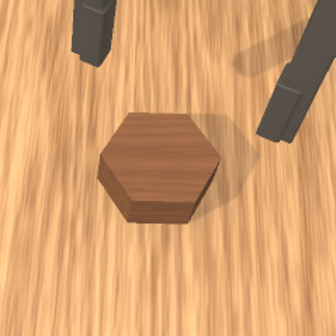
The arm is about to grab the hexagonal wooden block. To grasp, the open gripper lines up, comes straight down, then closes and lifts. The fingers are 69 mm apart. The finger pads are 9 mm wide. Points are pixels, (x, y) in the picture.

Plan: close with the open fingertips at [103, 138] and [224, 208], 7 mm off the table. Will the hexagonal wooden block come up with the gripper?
Yes.
